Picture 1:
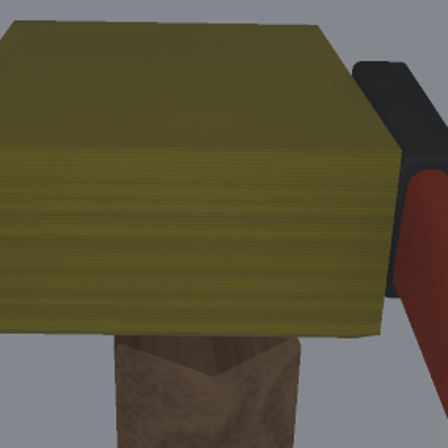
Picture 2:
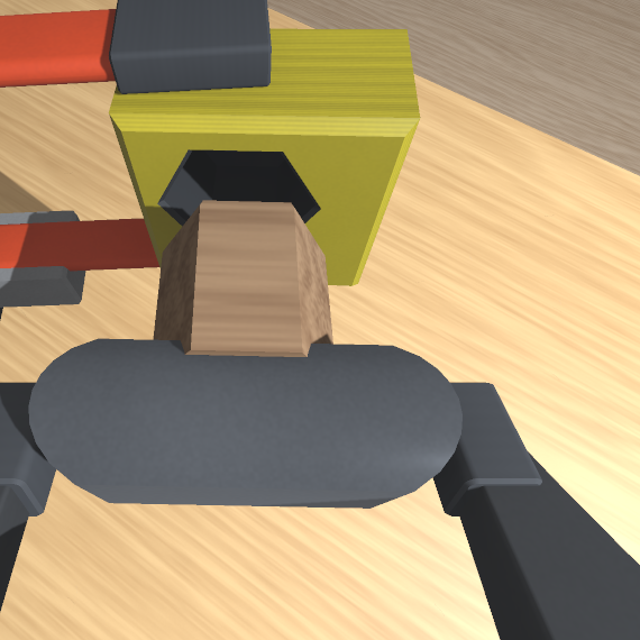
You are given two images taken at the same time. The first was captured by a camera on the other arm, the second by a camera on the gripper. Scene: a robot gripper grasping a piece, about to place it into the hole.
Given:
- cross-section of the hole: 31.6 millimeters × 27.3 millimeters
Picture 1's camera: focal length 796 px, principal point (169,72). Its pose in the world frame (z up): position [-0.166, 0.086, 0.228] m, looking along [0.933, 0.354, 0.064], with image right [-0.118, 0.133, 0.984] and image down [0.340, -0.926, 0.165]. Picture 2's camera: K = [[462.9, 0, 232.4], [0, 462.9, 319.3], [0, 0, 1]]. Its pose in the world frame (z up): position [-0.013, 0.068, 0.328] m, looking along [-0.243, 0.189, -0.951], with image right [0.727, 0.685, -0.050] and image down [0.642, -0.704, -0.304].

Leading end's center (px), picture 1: (203,305)
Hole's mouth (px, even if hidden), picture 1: (200,250)
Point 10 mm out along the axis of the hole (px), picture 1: (198,308)
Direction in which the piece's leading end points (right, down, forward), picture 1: [0.00, -0.93, -0.38]
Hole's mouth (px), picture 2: (238,206)
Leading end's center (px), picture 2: (244,247)
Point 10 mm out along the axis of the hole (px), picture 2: (234,245)
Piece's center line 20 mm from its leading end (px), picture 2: (243,341)
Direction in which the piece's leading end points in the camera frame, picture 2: [0.02, -0.88, 0.47]
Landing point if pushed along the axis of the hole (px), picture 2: (247,203)
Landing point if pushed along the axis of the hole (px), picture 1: (205,243)

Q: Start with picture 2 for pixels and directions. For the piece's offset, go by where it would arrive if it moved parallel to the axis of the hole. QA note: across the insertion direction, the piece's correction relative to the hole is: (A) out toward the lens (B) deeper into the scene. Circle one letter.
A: B

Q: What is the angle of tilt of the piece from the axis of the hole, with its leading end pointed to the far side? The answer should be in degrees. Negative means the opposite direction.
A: 1

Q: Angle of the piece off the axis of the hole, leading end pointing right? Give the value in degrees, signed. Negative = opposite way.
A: -4

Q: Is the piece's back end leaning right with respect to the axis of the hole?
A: Yes

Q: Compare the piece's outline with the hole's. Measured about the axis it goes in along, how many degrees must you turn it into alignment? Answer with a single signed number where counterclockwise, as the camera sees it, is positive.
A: +4 degrees

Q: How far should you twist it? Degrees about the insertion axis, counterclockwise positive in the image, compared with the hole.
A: +4

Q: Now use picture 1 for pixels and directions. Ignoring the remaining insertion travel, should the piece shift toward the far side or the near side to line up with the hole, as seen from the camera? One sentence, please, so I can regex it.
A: It should shift toward the near side.

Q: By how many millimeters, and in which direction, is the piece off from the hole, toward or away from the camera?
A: 2 mm away from the camera
